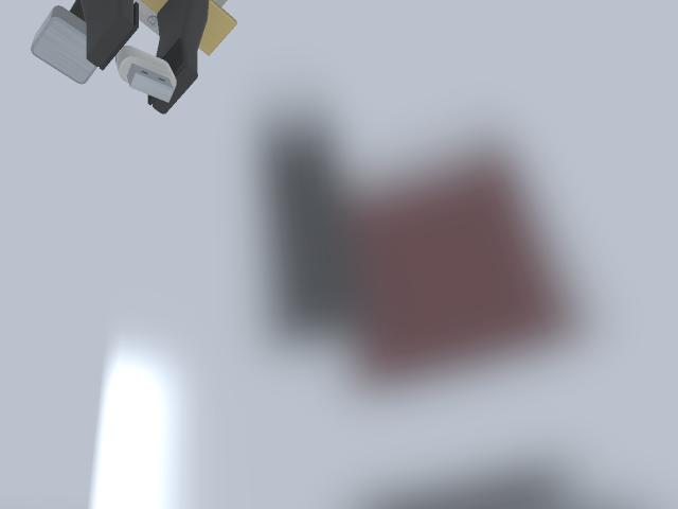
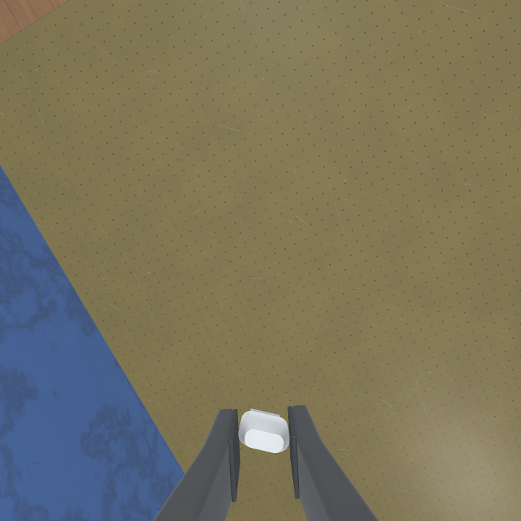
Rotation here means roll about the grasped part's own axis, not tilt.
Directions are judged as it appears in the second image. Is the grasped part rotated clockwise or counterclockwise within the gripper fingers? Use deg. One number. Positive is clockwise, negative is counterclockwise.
15
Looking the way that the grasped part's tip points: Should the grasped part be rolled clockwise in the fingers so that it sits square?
no
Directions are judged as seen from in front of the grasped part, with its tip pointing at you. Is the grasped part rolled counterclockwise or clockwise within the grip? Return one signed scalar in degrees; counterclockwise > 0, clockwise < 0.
15
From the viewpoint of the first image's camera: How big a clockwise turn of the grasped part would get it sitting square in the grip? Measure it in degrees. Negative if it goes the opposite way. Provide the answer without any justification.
15
